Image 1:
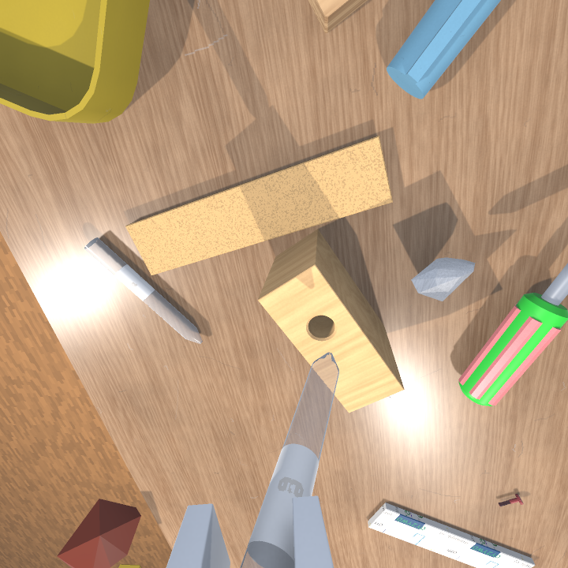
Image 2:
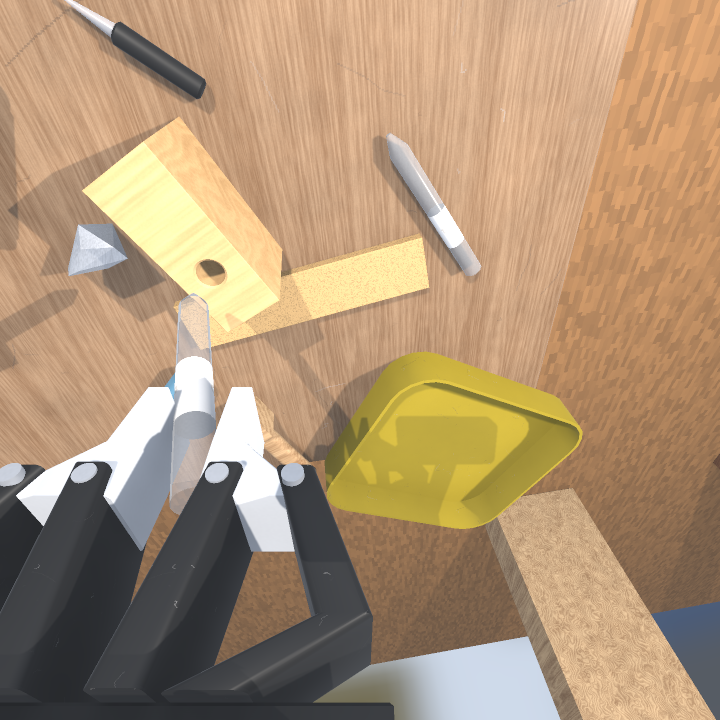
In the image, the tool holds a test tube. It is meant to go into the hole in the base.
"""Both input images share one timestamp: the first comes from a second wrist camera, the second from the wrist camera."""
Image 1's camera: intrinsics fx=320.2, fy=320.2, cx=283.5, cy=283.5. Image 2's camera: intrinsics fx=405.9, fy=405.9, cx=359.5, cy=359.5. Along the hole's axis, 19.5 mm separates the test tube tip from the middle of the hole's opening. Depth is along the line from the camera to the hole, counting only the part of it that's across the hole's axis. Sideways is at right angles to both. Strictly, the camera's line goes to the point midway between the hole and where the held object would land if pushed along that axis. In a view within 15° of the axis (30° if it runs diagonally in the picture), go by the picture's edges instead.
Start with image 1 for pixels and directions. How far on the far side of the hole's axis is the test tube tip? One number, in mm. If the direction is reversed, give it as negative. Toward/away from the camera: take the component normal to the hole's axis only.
0
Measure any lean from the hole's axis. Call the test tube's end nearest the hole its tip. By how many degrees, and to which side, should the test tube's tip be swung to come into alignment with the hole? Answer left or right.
11 degrees, left
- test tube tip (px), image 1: (329, 354)
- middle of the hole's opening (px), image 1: (321, 328)
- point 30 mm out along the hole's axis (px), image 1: (320, 371)
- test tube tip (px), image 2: (193, 296)
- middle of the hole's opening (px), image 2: (210, 274)
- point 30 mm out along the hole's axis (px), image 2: (197, 310)
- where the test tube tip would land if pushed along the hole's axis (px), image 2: (202, 273)
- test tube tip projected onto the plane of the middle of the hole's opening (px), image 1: (328, 328)
